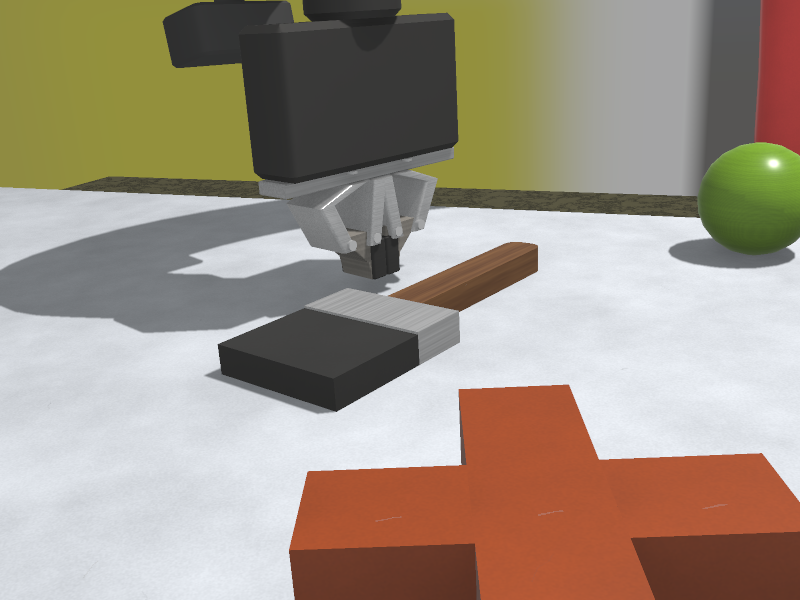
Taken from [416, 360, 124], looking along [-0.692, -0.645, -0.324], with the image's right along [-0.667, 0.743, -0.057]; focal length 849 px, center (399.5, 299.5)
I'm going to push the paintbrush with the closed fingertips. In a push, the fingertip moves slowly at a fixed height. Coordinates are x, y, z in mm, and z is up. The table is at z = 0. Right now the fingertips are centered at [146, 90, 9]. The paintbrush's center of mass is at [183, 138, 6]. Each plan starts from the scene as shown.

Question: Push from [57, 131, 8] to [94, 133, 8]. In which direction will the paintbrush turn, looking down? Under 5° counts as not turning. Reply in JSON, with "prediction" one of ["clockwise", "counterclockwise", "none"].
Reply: {"prediction": "none"}

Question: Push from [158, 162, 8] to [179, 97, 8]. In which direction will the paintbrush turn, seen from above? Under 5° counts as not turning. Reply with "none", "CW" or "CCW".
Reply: CCW

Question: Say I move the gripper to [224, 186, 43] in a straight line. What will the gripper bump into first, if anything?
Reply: Nothing
